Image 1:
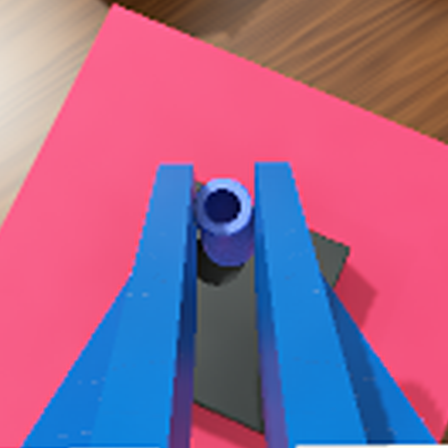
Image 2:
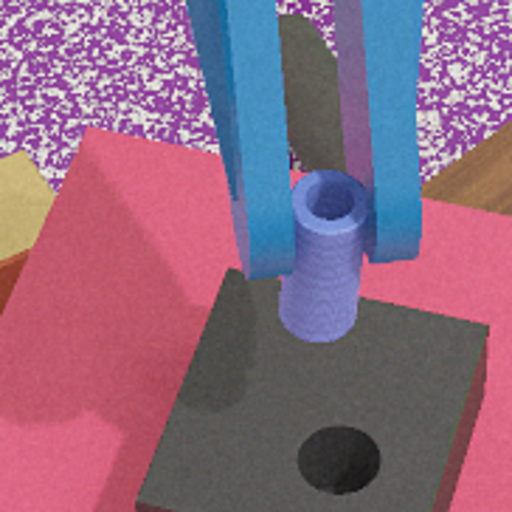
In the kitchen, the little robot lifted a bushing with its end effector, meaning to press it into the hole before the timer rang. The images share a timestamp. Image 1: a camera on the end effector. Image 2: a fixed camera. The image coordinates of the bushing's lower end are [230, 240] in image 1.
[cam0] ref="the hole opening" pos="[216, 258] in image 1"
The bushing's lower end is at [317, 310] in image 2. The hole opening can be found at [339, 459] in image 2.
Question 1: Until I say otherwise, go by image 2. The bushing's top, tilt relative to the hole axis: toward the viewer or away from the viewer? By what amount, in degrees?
Toward, 3.3 degrees
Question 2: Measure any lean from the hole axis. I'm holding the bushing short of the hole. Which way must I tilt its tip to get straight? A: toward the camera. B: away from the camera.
A
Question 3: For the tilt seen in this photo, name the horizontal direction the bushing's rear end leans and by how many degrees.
Right, 3.7°
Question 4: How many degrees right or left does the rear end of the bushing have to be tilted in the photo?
3.7° left.
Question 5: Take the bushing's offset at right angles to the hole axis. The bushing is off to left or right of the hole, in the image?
Left
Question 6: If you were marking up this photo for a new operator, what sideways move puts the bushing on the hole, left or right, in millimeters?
Right, 2.4 mm
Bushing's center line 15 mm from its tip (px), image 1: [224, 214]
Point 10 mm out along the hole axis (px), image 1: [216, 248]
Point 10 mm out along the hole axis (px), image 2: [339, 404]
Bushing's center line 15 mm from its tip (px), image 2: [327, 223]
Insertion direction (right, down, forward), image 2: [-0.03, 0.70, 0.71]
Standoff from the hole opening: 25.0 mm
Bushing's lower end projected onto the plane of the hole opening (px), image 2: [317, 453]
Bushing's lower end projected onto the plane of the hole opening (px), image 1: [230, 265]
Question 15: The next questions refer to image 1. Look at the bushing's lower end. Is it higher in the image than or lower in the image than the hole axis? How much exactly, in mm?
Lower, 1.2 mm
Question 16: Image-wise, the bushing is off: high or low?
Low
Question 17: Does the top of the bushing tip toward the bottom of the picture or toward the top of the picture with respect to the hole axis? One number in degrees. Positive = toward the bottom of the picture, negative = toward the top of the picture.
-3.8
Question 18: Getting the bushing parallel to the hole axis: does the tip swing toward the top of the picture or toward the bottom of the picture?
Up
